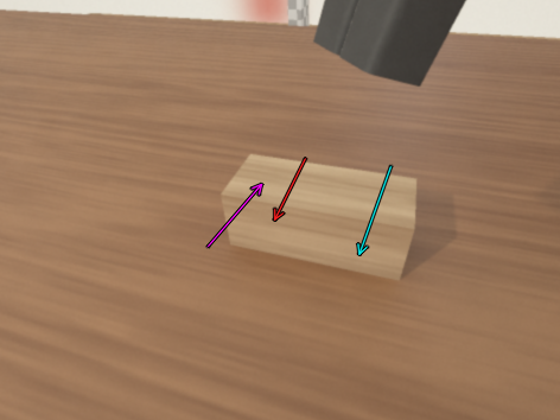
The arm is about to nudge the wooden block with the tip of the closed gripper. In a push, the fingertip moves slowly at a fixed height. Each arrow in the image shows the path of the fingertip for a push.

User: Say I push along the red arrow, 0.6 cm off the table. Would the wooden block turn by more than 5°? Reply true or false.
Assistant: true
